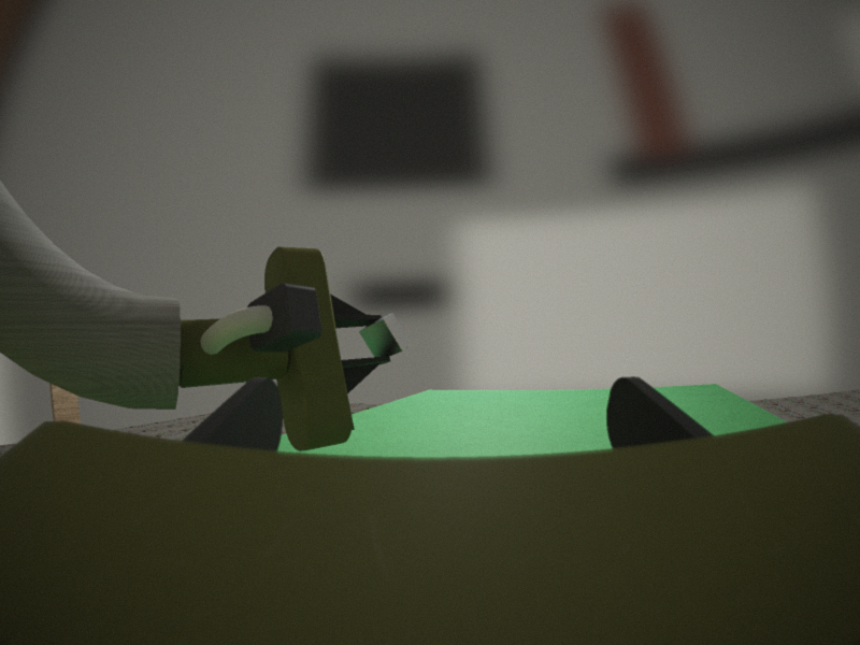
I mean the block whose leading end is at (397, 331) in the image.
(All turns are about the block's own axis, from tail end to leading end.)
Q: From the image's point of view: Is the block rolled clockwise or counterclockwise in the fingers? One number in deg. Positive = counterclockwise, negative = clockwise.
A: 26
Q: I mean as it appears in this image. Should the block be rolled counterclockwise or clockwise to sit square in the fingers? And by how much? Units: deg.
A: clockwise, 26°
